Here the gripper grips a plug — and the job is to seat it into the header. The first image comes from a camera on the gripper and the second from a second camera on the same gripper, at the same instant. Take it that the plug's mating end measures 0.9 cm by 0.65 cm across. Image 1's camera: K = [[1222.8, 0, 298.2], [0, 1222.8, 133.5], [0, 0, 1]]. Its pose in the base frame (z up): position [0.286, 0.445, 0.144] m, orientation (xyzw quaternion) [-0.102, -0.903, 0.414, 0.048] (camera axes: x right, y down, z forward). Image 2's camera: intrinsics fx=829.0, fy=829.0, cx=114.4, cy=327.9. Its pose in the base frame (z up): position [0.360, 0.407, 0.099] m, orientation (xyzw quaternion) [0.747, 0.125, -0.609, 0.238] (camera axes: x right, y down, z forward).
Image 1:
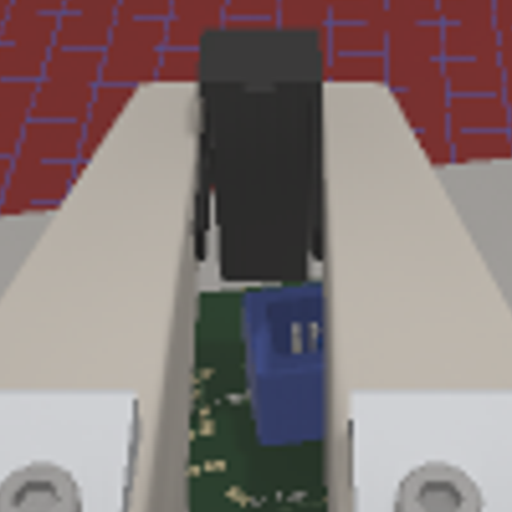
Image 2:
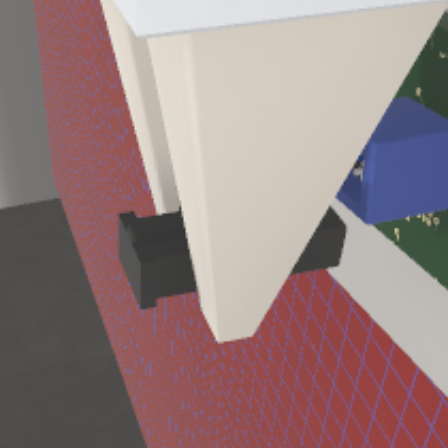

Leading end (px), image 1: (265, 258)
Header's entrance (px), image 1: (316, 322)
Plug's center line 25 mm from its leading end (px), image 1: (260, 67)
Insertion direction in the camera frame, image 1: [0.00, 0.76, 0.65]
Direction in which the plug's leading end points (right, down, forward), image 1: [0.00, 0.73, 0.68]
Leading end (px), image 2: (328, 227)
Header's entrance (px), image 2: (344, 167)
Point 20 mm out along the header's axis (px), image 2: (196, 194)
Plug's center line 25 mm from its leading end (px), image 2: (140, 259)
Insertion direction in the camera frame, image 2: [0.97, -0.20, 0.15]
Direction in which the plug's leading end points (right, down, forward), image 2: [0.97, -0.18, 0.17]
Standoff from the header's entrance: 3.8 mm
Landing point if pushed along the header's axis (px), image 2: (356, 221)
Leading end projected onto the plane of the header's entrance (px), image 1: (266, 284)
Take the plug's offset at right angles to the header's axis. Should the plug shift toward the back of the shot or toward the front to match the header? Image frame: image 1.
Toward the front
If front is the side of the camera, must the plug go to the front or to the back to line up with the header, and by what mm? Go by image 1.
To the front, 5.1 mm.
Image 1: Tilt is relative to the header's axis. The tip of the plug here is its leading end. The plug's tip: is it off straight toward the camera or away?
Away, by 2°.
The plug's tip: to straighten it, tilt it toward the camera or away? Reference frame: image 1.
Toward, by 2°.
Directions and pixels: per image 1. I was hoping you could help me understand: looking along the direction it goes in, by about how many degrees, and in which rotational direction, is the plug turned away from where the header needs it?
10° clockwise
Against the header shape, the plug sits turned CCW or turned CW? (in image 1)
CW
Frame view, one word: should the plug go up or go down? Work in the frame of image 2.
up
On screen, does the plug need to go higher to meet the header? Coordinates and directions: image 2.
Yes
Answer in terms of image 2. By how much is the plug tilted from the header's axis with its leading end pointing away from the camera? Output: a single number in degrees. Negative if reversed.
+1
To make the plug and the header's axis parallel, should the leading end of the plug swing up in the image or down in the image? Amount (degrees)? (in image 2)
Up, 2 deg
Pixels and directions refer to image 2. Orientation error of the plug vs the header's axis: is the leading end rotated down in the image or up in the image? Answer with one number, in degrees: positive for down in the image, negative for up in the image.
+2
